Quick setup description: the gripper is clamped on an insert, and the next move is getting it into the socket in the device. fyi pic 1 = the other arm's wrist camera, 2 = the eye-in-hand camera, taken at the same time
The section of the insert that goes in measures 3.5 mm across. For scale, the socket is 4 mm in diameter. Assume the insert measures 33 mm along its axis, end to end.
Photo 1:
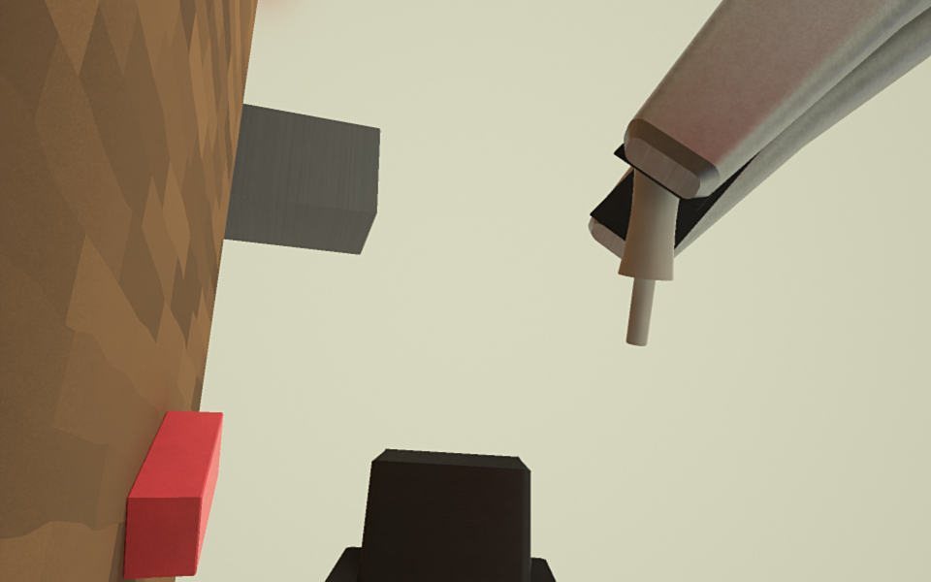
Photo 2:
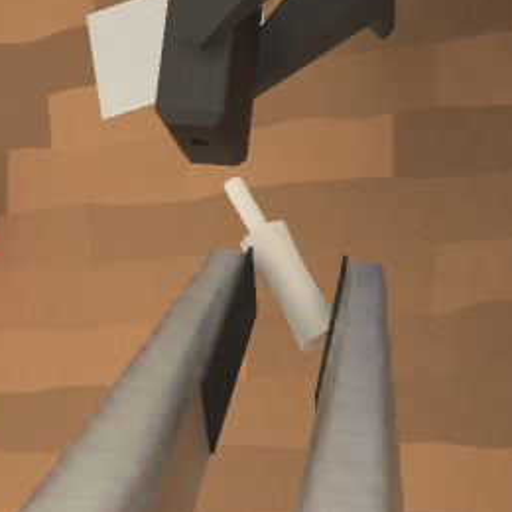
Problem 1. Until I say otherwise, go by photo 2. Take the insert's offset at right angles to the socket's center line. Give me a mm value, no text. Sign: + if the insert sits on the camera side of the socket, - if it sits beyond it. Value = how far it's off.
30.7
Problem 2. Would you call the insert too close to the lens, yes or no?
Yes
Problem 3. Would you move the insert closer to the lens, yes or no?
No
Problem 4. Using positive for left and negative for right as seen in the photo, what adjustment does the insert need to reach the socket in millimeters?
+7.0 mm
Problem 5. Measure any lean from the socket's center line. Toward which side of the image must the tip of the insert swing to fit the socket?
Right
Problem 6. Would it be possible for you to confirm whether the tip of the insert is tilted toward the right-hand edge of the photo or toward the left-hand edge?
It is tilted toward the left-hand edge.
